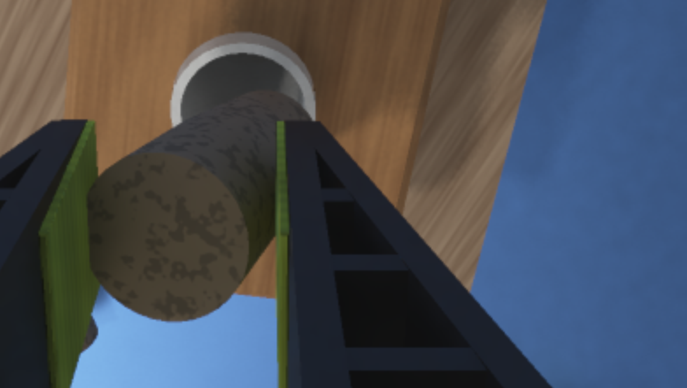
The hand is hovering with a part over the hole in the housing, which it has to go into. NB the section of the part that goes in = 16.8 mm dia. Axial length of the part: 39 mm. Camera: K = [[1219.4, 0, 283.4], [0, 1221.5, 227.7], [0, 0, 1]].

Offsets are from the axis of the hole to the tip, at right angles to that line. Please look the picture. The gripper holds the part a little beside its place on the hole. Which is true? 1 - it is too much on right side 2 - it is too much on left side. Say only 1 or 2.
1
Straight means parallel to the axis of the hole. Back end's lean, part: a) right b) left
b
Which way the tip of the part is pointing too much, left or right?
It points too much to the right.
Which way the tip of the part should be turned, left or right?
It should be turned to the left.
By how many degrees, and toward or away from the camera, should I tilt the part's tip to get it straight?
10 degrees, toward the camera.
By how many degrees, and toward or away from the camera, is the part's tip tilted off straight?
10 degrees, away from the camera.
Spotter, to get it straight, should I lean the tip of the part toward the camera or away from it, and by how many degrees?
Toward the camera, 10°
